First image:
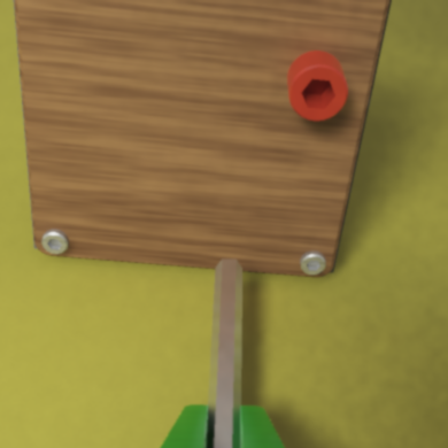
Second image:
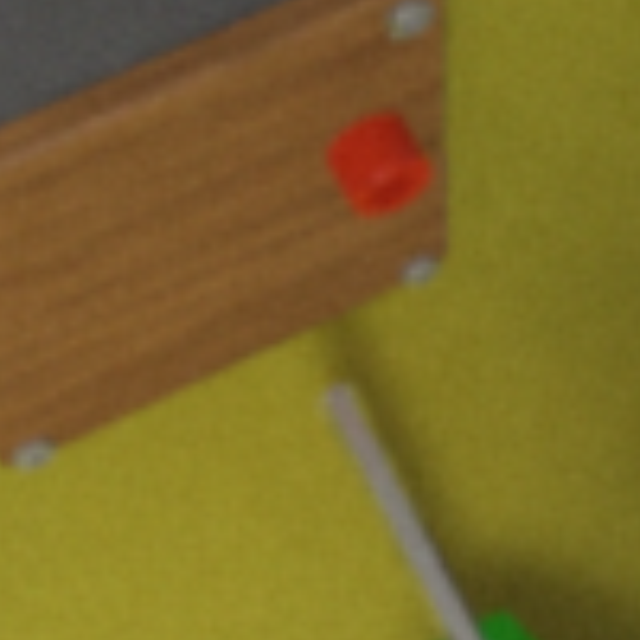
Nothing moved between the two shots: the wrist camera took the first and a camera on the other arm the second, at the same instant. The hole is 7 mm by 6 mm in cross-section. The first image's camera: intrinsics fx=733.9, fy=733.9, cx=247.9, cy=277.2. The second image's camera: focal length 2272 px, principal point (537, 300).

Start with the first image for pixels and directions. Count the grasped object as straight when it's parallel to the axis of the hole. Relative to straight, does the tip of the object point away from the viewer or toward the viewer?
toward
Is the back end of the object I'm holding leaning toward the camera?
No.
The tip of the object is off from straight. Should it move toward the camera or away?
away
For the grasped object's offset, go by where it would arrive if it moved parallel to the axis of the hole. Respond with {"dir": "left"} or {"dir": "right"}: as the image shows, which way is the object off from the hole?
{"dir": "left"}
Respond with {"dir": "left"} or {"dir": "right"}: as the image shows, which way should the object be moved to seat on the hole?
{"dir": "right"}
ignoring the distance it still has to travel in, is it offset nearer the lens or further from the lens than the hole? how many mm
further from the lens, 36.1 mm
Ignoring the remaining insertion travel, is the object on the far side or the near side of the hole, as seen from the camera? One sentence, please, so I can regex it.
It is on the far side.
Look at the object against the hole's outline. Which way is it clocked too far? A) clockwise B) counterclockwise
B
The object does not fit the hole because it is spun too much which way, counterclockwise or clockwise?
counterclockwise
